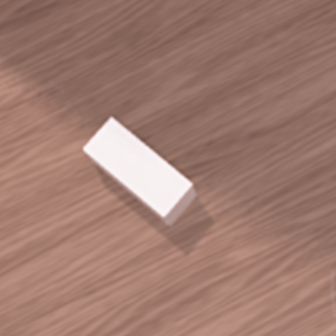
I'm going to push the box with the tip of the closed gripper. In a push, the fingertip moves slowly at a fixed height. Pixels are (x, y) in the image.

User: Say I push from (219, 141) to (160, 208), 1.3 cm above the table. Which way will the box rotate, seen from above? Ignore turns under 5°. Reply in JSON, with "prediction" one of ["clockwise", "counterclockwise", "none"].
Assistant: {"prediction": "clockwise"}
